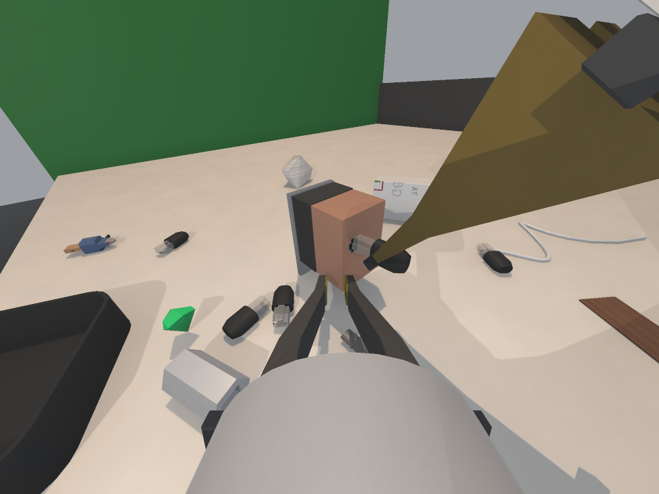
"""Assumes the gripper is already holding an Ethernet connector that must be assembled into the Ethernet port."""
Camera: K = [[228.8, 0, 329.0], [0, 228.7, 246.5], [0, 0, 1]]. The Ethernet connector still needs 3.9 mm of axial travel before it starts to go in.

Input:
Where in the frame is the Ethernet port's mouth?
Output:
[354, 244]
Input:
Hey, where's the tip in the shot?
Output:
[356, 242]
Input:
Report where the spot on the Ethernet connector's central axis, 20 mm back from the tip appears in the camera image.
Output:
[381, 253]
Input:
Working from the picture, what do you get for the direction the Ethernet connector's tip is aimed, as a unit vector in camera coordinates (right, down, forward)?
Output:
[-0.74, -0.36, 0.56]
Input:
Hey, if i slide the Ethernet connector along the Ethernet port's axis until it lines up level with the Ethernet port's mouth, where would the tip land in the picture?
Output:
[352, 240]
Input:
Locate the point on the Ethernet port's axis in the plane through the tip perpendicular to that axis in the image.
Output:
[358, 246]
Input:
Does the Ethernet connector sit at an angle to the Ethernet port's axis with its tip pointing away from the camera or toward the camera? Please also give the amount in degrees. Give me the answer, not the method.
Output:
5° toward
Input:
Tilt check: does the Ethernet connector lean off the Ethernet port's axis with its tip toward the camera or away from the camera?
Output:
Toward
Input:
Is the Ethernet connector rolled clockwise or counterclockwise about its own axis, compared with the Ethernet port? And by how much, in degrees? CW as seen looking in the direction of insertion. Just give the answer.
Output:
2° counterclockwise
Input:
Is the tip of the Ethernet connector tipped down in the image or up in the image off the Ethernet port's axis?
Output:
Down
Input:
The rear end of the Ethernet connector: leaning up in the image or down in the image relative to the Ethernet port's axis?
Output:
Up
